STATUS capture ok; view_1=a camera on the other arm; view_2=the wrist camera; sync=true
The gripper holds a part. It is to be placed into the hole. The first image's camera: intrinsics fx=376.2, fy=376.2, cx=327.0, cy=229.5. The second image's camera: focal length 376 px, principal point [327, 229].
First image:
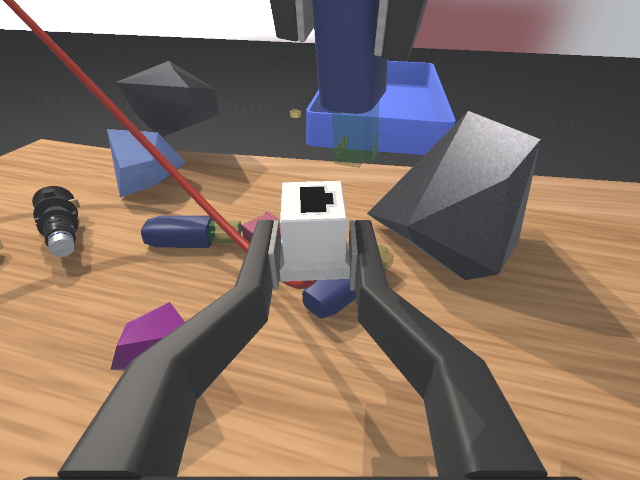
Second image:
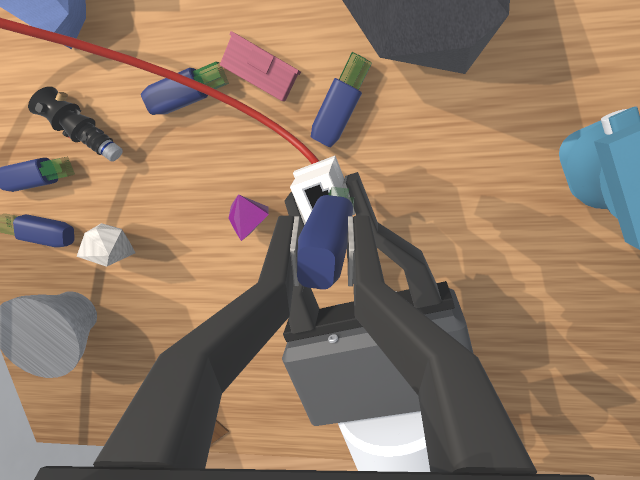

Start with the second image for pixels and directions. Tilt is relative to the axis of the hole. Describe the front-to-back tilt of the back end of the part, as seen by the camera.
Leaning away from the camera
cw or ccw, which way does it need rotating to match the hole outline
ccw
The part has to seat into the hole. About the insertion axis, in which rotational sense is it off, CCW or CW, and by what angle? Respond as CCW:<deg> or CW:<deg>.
CW:26.0
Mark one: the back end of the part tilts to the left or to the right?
left
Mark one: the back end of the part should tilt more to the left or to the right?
right
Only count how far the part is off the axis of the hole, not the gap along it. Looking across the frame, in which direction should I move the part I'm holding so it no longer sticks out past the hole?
To the left.
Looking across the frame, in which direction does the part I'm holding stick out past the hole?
To the right.
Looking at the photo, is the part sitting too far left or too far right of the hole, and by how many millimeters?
Too far right, 9 mm
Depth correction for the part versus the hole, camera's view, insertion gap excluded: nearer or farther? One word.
farther
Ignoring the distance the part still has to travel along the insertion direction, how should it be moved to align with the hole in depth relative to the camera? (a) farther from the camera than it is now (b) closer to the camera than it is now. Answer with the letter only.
a
